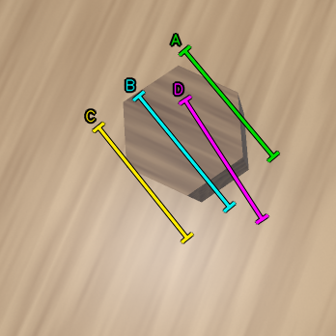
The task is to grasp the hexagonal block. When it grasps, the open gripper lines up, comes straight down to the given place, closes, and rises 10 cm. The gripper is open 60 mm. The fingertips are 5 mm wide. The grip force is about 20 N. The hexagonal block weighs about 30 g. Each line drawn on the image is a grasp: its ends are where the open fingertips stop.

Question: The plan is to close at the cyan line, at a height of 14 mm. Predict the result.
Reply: It's held firmly, and lifts cleanly.
